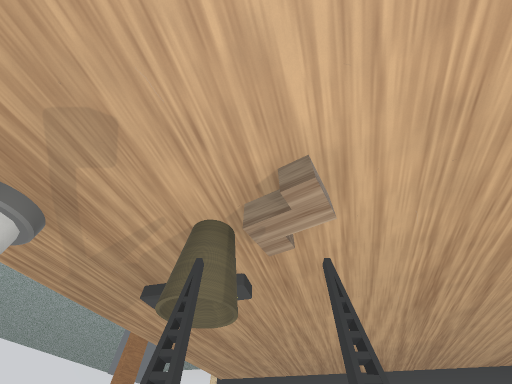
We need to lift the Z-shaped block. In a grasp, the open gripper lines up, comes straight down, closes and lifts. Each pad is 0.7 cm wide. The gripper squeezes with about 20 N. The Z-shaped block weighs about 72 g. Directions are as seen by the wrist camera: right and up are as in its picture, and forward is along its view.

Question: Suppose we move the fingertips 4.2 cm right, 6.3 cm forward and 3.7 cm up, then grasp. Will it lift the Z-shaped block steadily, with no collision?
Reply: Yes
